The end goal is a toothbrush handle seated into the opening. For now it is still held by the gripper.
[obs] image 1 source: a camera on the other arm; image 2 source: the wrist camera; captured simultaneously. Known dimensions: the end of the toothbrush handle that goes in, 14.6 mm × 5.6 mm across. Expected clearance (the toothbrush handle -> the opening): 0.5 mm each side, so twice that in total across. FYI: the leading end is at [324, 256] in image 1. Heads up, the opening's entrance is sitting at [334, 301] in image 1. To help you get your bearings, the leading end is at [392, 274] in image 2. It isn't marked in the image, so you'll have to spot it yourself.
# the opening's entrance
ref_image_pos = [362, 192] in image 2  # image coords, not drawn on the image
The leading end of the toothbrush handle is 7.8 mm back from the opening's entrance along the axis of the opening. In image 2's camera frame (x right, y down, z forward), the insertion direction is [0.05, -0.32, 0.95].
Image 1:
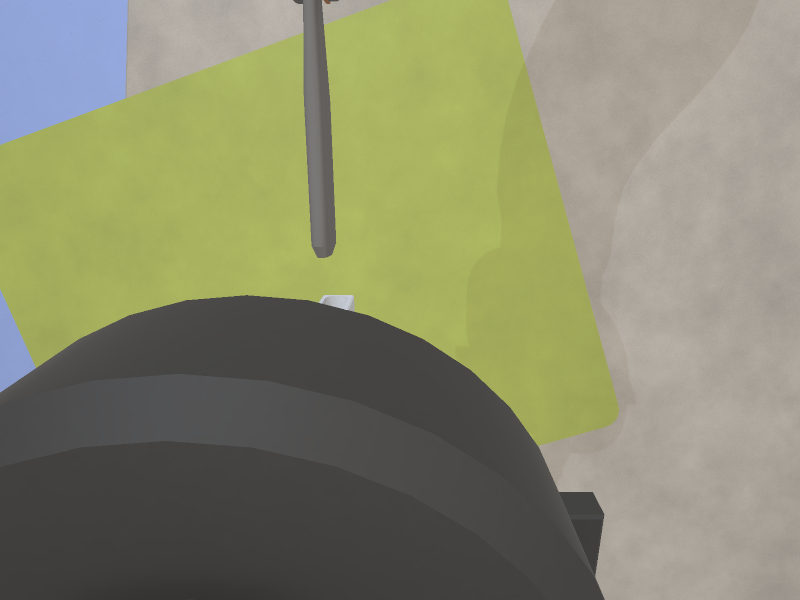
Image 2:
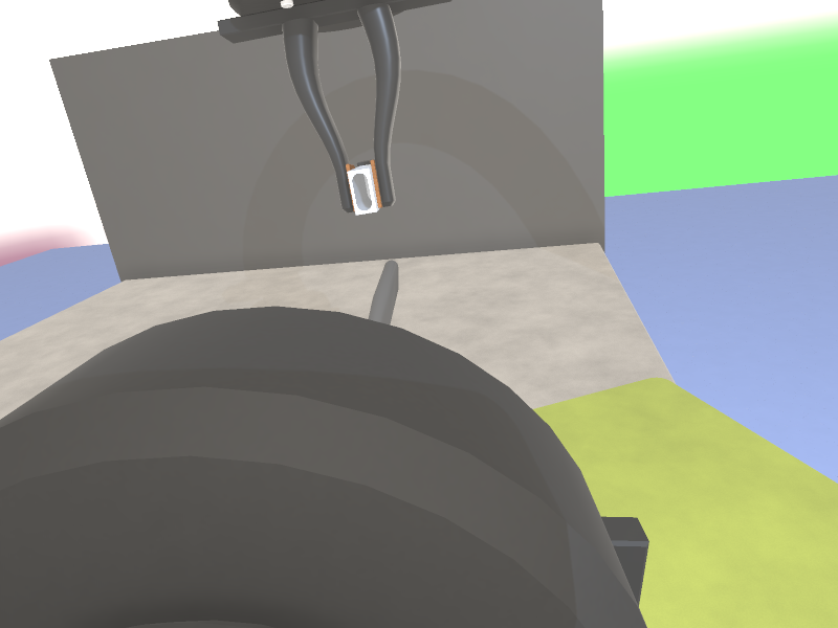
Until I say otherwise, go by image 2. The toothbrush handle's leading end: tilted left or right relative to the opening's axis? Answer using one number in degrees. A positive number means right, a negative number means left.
-1
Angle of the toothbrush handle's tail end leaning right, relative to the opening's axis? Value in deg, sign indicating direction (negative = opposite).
1
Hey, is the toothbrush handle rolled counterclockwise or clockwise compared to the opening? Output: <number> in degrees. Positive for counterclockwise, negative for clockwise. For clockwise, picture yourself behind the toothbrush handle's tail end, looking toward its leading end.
-9
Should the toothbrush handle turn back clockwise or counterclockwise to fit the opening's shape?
counterclockwise
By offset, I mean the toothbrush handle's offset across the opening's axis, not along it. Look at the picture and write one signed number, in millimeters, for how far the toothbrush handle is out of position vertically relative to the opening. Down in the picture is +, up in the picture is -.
+33.4 mm
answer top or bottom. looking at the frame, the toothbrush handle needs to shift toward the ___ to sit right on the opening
top
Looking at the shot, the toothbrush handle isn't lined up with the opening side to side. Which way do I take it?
Left
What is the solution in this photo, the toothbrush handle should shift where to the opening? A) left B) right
A
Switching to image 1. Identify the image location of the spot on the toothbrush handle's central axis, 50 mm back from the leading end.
[317, 100]
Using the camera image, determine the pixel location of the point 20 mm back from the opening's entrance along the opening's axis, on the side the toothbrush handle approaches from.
[332, 229]
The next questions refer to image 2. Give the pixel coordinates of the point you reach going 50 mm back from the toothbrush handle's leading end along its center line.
[381, 312]
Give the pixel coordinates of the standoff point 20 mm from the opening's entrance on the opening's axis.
[354, 197]
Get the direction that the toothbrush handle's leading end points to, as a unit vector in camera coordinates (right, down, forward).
[0.03, -0.32, 0.95]
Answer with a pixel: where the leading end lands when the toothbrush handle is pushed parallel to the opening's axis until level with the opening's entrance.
[394, 270]
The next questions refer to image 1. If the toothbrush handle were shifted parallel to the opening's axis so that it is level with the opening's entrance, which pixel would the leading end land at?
[325, 278]
